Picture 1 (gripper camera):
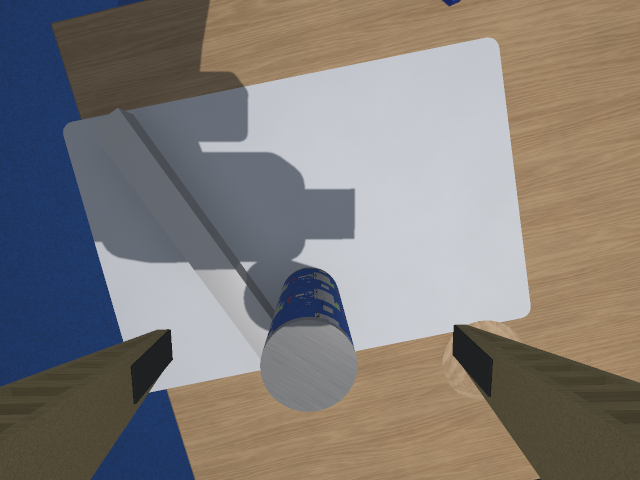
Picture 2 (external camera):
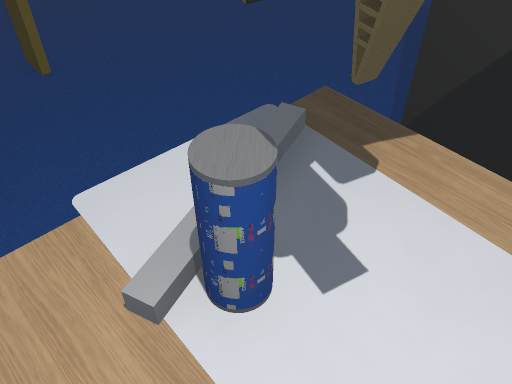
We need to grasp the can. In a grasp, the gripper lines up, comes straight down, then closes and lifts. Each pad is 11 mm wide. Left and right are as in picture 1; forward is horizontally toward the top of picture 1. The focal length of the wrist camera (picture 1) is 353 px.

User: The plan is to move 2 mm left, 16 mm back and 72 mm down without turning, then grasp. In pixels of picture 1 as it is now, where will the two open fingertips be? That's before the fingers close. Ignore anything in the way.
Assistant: (220, 316) and (397, 313)

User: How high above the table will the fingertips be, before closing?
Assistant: 124 mm

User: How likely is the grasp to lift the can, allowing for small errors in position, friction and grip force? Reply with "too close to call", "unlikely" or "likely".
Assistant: unlikely

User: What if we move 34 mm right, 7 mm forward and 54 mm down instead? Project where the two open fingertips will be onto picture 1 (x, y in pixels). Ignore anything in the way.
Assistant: (282, 284) and (478, 282)

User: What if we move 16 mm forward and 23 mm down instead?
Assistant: (191, 283) and (433, 280)

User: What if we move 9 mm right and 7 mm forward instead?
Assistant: (197, 326) and (479, 321)
